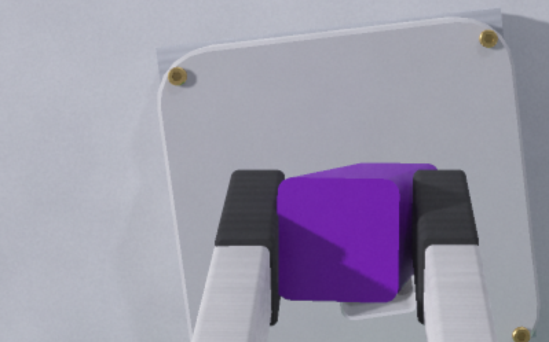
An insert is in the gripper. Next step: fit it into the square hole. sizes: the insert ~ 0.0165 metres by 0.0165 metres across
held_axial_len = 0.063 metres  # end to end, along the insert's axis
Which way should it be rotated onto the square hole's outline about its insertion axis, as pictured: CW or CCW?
CCW
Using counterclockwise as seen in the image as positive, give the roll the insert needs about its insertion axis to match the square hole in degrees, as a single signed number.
7.4
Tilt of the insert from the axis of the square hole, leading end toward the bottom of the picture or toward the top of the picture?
down
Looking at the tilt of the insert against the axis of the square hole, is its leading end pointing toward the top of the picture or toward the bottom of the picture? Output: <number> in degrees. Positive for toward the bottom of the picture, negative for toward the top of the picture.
+6.7
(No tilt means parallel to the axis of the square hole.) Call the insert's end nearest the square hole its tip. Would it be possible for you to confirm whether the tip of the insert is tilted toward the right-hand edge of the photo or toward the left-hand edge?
It is tilted toward the right-hand edge.
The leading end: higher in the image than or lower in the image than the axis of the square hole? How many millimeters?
higher, 24 mm
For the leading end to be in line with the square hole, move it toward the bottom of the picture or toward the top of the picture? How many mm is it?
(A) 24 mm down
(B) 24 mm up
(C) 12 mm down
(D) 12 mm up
A
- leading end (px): (395,206)
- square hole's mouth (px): (377,277)
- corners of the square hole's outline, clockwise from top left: (335,246), (409,236), (418,308), (344,318)
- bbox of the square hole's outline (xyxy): [335, 236, 418, 318]
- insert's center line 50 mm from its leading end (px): (353,230)
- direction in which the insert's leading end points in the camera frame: [0.09, 0.04, 0.99]
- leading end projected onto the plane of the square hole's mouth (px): (382,172)
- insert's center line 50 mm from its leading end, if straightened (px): (420,270)
